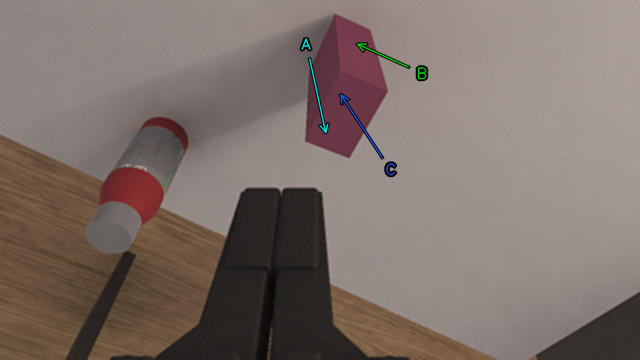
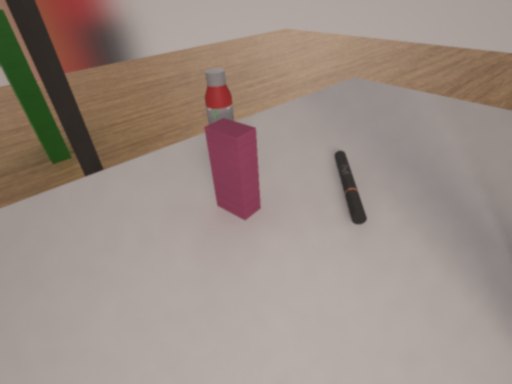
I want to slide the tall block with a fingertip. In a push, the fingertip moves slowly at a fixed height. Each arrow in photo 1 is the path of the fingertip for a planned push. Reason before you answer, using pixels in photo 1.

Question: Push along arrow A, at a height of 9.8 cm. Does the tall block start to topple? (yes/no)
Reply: Center of mass: [341, 79]
Path: [309, 58] to [325, 132]
The push is 9.8 cm up, and the edge of the base is 1.6 cm past the center of mass.
Tipping takes table friction over about 0.2, and most tables have more.
Answer: yes
